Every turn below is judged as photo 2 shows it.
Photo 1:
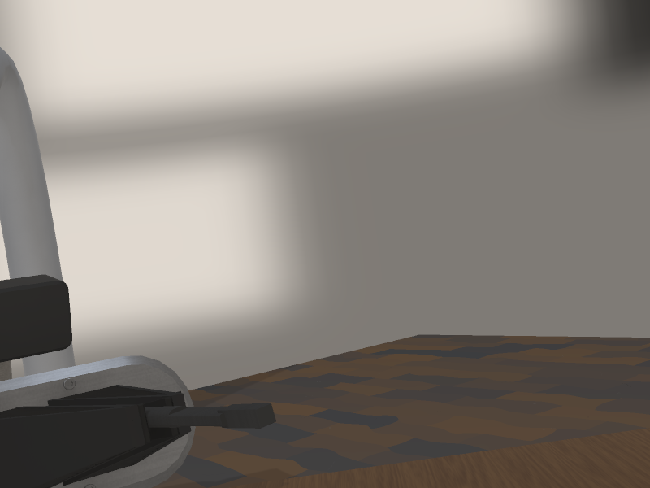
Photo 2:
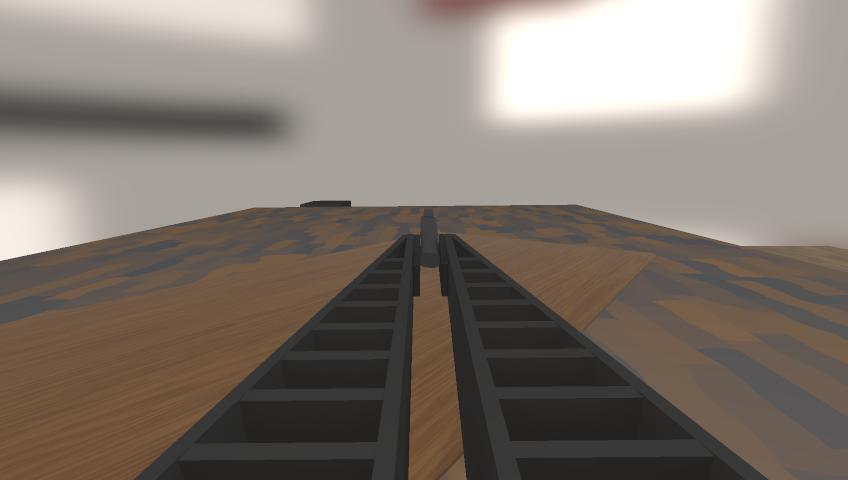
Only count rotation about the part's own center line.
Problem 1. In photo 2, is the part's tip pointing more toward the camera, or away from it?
Away
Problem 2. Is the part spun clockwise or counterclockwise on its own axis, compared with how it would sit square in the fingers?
Clockwise
